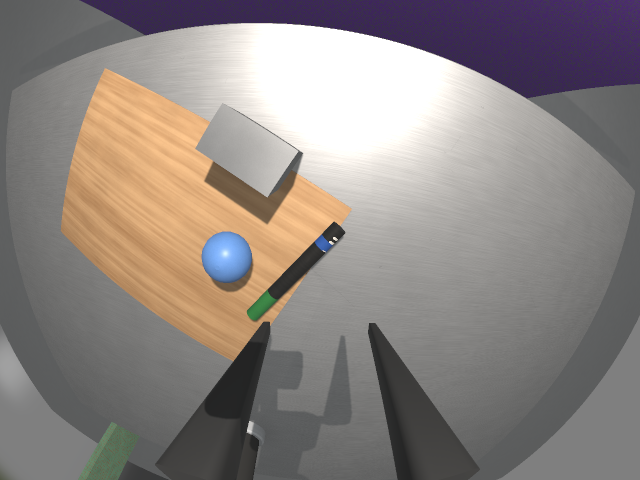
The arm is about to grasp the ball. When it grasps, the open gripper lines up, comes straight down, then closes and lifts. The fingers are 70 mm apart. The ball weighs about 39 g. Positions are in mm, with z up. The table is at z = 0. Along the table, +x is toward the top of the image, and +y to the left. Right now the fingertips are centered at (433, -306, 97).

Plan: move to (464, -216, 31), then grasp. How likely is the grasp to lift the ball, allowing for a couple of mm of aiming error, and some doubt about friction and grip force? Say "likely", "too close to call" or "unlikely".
likely

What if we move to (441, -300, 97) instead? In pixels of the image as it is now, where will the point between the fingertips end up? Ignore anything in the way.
(310, 318)

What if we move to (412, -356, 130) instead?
(394, 379)
